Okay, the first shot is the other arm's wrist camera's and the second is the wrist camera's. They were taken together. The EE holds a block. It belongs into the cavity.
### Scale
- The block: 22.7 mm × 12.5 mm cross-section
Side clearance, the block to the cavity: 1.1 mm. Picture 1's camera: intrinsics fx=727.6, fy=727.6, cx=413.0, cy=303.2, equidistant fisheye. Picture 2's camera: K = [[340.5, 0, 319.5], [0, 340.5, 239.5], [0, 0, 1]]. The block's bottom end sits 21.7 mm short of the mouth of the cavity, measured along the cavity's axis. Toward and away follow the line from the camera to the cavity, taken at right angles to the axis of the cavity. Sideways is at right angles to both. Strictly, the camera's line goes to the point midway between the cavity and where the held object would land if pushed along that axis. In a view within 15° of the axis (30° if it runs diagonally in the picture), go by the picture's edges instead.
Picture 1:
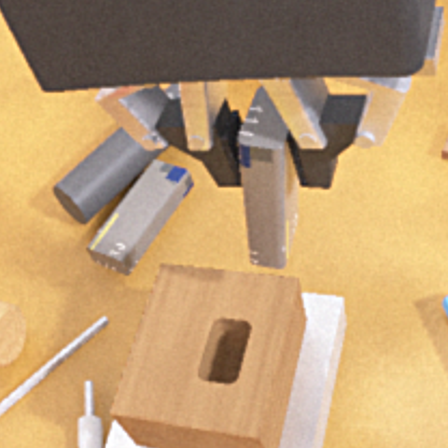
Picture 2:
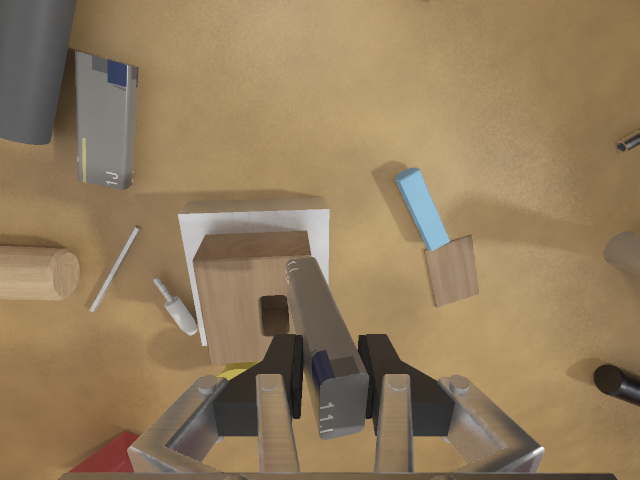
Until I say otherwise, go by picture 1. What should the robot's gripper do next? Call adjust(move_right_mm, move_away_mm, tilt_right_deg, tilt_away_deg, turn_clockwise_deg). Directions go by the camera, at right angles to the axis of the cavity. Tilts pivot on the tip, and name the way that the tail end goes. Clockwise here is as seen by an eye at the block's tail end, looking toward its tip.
adjust(-27.3, -21.6, -5, 5, 0)
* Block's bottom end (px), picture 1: (274, 239)
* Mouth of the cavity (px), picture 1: (224, 350)
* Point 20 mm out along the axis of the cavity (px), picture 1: (211, 319)
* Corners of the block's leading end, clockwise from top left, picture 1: (264, 209), (299, 215), (285, 270), (247, 264)
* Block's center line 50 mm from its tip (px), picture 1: (270, 136)
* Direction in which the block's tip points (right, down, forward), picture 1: [-0.13, 0.49, 0.86]
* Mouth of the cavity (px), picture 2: (274, 316)
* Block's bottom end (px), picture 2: (302, 282)
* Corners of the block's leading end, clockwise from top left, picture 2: (285, 259), (317, 256), (317, 303), (287, 307)
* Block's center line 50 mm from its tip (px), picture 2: (335, 382)
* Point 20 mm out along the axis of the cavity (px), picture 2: (273, 344)
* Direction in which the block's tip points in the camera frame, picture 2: [-0.23, -0.44, 0.87]
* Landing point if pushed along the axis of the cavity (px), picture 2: (299, 257)
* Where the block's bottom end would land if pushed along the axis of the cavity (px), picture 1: (283, 276)
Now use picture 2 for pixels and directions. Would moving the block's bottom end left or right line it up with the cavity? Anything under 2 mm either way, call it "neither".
Left
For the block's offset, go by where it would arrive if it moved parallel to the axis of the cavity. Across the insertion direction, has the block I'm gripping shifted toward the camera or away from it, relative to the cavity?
It has shifted toward the camera.
